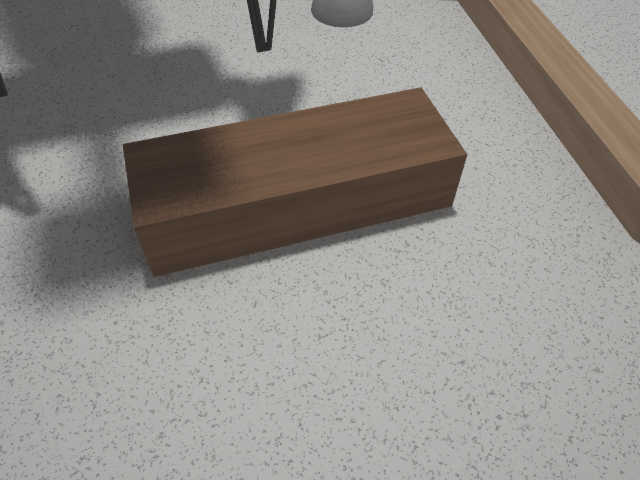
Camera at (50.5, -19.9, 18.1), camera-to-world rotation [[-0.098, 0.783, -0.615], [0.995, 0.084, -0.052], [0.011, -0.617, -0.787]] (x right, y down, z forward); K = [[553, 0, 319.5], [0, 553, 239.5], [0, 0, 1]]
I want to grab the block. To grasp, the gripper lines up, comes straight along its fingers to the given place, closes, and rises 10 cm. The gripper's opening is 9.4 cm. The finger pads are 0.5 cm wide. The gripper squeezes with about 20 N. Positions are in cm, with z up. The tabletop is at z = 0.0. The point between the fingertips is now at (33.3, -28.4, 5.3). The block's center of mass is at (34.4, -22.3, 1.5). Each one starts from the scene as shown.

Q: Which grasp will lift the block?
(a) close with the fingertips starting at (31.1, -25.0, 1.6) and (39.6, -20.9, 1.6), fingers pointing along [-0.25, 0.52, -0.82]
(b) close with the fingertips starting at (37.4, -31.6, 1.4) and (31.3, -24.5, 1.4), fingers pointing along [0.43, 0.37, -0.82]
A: (a)

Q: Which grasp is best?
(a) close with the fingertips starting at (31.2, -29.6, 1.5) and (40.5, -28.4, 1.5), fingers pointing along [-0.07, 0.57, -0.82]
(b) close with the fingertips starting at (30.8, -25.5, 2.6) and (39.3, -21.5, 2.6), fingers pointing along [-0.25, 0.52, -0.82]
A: (b)

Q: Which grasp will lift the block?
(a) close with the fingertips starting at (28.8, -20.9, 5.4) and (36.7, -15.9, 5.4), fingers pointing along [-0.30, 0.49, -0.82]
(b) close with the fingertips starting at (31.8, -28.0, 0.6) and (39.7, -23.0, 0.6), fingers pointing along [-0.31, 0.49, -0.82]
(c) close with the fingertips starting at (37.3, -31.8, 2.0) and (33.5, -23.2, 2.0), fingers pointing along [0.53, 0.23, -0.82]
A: (b)
